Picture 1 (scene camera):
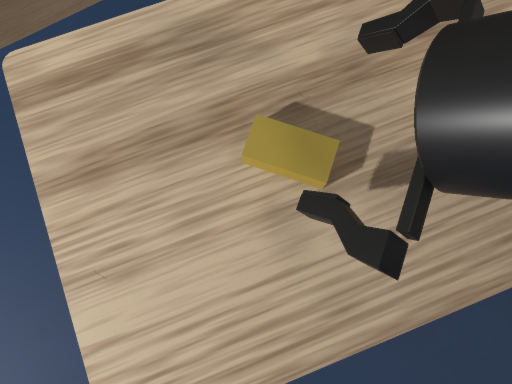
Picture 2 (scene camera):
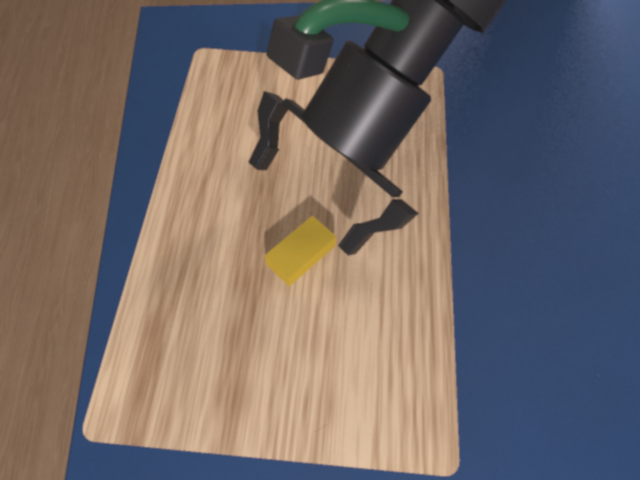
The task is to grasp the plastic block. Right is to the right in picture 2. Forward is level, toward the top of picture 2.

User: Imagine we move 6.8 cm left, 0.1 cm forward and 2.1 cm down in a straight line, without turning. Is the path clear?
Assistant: No.
